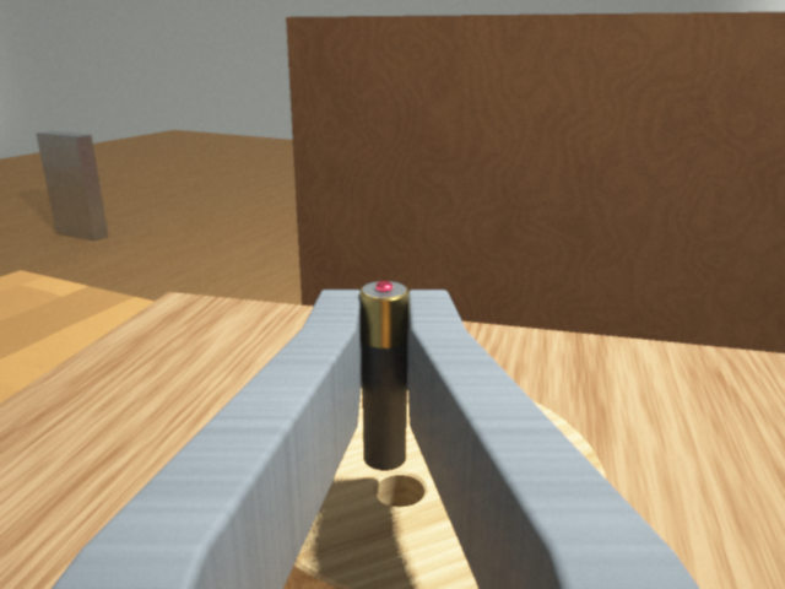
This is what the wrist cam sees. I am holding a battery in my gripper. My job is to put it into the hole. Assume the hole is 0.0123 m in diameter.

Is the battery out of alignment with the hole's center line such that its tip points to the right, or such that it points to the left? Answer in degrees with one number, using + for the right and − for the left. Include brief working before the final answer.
Tip at [384, 458]
30 mm back along its center line: [384, 347]
If it were straight, that would be at [384, 347]
The difference has a component of 0.1 px to the left
At about 4.47 px/mm, that's 0.1 / 4.47 = 0.0 mm
Its upper end leans asin(0.0 / 30) = 0° that way
Answer: 0

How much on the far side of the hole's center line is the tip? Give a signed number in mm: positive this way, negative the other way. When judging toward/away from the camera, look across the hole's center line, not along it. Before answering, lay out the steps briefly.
Tip at [384, 458], hole at [400, 488]
Gap along the axis ≈ 9.3 mm
Pushed straight in, it lands at [384, 489]
Its miss has a component of 1.6 px nearer to the camera
Scale that way ≈ 2.67 px/mm
Offset = 1.6 / 2.67 = 0.6 mm
Answer: -0.6

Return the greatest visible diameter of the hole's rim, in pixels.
49 px

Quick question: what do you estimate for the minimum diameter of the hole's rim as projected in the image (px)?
32 px

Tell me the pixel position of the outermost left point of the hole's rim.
[375, 488]

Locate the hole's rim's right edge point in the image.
[424, 488]

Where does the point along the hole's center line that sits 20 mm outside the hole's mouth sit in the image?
[400, 419]

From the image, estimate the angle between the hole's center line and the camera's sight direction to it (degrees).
51°

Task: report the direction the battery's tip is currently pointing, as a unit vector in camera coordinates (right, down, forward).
[0.00, 0.93, 0.38]
